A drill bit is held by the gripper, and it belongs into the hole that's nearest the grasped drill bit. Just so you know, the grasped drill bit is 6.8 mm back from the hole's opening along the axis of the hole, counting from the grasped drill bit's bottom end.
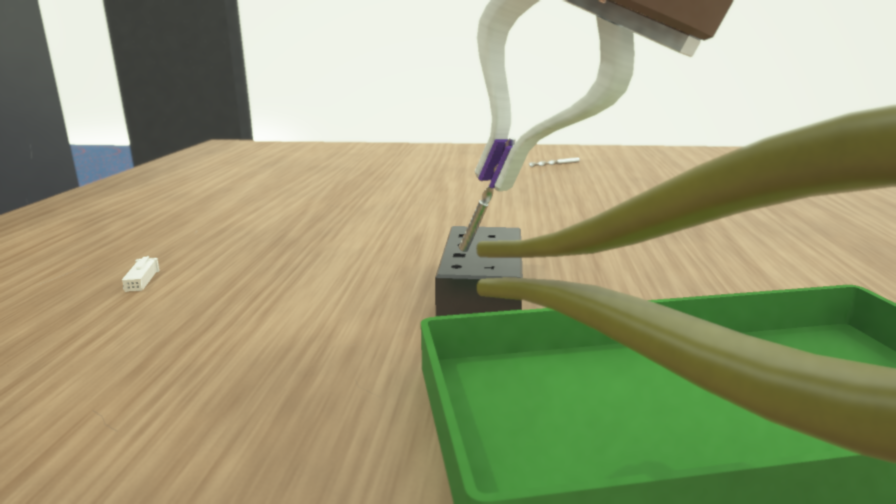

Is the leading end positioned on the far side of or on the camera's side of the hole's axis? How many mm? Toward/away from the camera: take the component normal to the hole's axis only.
far side, 2.3 mm
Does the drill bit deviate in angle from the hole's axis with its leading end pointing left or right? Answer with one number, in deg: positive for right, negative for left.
-22
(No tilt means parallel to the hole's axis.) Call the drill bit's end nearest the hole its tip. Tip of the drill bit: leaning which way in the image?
Left
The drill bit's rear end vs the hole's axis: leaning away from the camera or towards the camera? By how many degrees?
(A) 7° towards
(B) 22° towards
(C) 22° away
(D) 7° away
A
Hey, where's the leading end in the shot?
(462, 249)
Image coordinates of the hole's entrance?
(456, 266)
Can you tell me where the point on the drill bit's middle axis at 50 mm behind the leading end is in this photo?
(510, 144)
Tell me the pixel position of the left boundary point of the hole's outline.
(450, 266)
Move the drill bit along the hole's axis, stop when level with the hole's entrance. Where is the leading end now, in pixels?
(462, 264)
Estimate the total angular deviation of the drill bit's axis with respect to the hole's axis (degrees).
23°
